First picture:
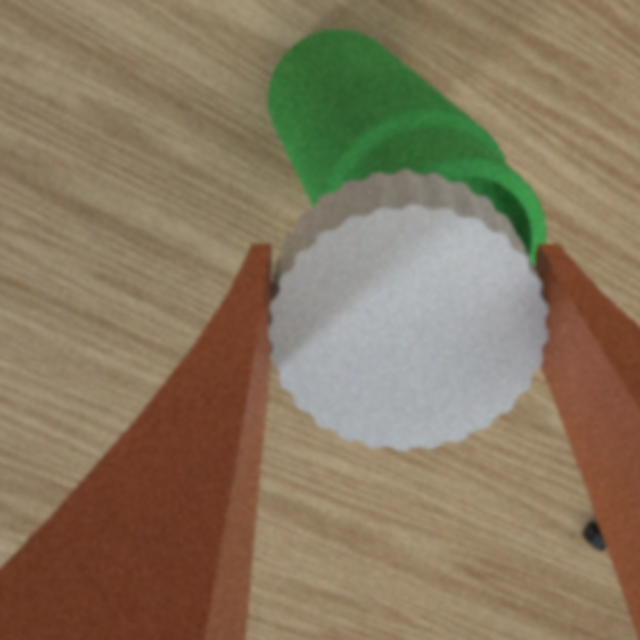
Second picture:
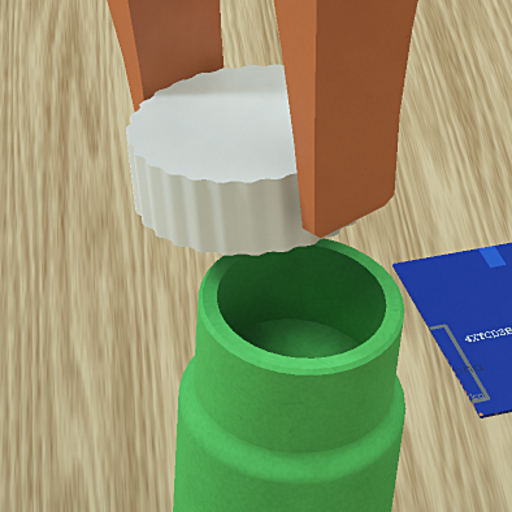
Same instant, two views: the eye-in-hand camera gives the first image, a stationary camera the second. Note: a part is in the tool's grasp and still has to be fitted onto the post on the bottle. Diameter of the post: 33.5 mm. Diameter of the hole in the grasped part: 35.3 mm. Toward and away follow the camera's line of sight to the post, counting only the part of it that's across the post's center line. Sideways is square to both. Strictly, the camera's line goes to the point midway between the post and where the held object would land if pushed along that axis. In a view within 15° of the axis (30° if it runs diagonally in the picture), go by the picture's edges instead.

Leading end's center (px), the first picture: (400, 289)
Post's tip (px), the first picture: (457, 251)
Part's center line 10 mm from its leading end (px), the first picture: (406, 323)
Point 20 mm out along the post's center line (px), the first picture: (501, 307)
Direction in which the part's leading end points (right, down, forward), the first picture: [0.00, -0.33, 0.94]
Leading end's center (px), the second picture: (256, 190)
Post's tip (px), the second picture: (301, 299)
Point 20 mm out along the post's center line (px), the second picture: (310, 202)
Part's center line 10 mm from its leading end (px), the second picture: (251, 136)
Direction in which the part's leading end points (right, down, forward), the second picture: [0.07, 0.89, 0.45]
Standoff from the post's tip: 13 mm
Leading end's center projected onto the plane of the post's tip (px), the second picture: (251, 251)
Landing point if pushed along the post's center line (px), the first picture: (379, 253)
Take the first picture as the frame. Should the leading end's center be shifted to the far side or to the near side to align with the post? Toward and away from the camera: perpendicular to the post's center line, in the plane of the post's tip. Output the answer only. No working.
Far side
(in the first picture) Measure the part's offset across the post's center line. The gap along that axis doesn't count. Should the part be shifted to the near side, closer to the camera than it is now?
No
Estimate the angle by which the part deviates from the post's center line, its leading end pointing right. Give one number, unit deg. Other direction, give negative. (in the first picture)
9.9
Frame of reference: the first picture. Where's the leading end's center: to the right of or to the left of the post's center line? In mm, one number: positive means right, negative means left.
-11
